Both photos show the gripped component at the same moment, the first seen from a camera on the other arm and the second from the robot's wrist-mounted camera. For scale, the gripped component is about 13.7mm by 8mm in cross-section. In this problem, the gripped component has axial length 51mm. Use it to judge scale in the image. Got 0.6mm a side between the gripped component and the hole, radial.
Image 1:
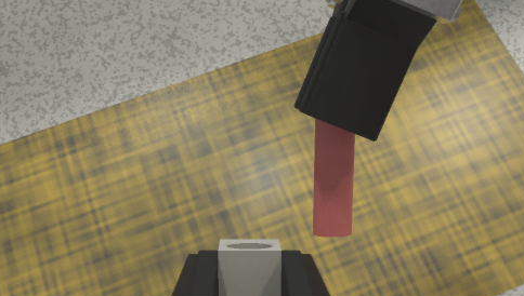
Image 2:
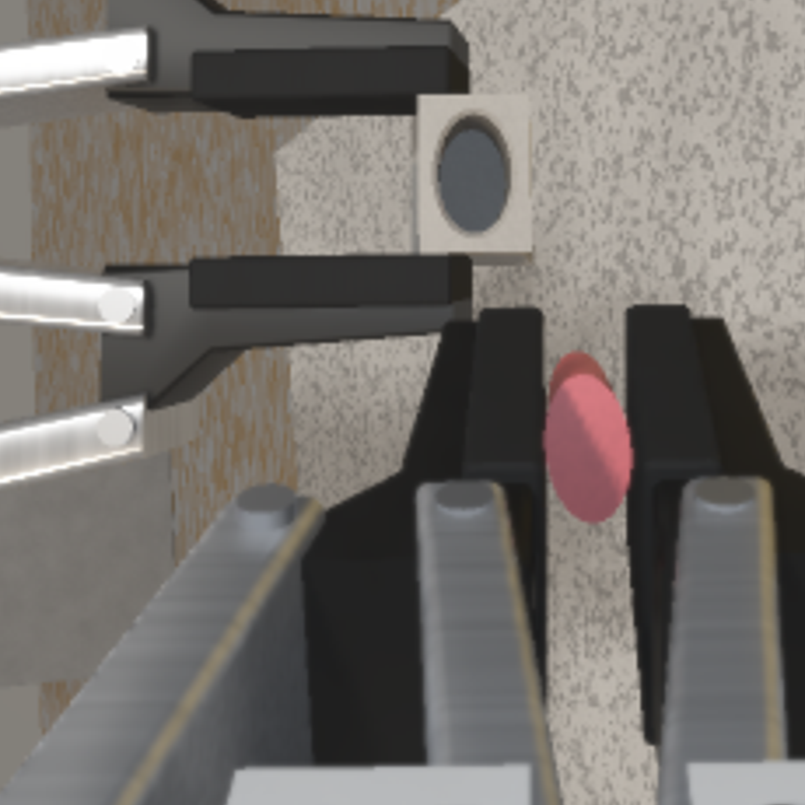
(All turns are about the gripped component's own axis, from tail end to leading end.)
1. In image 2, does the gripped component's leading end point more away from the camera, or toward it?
Away

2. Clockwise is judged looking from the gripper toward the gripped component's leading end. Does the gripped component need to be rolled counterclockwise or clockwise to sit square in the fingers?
Clockwise
